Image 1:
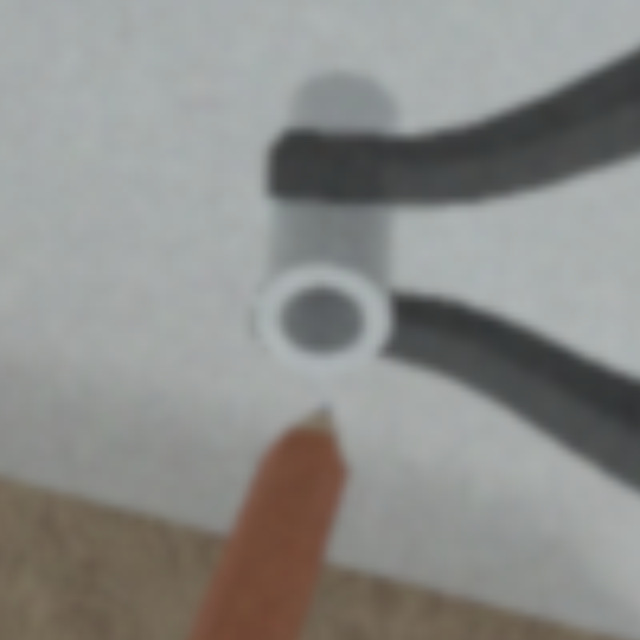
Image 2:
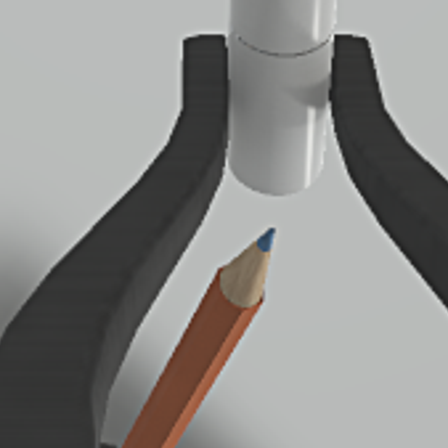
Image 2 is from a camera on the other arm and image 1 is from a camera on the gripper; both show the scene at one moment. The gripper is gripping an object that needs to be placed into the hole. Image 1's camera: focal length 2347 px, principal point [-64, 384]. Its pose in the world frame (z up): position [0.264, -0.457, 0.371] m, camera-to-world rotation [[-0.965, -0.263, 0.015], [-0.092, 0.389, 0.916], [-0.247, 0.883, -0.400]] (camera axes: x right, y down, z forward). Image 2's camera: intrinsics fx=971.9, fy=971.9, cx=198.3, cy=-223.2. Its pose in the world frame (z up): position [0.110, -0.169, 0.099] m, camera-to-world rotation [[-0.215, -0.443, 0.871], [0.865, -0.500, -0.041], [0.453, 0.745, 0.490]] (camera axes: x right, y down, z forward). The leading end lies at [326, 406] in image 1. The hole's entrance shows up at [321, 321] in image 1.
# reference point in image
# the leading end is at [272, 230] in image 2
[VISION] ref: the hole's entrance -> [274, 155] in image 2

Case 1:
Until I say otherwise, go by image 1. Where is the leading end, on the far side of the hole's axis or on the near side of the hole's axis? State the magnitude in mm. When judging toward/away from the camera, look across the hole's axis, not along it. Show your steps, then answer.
Image 1: leading end at [326, 406], hole at [321, 321]
Image 2: leading end at [272, 230], hole at [274, 155]
Let g be the gap along the axis, d the offset away from image 1's camera, and s the offset to the right in image 1
s ≈ 1.5 mm
In image 1 it looks 10.1 mm out along the axis: 0.58 g + 0.81 d = 10.1
In image 2 it looks 12.5 mm out along the axis: 0.66 g - 0.08 d + 0.75 s = 12.5
Solving: g = 17.2 mm, d = 0.1 mm
Answer: Far side, 0.1 mm

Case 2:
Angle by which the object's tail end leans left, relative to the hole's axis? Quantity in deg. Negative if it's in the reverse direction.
5

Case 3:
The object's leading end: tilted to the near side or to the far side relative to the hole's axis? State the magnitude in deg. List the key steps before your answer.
If it were straight, the object would be seen about 38° from end-on
It's seen about 22° from end-on
Its tail end leans 38 - 22 = 16° to the near side, so its leading end points to the far side
Answer: Far side, 16 deg
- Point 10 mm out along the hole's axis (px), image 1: [316, 368]
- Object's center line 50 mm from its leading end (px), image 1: [263, 581]
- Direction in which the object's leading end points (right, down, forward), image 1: [0.27, -0.34, 0.90]
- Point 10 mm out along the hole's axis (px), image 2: [272, 195]
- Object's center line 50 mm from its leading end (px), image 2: [194, 365]
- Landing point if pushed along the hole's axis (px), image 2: [276, 162]
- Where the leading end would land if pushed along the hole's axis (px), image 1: [334, 323]
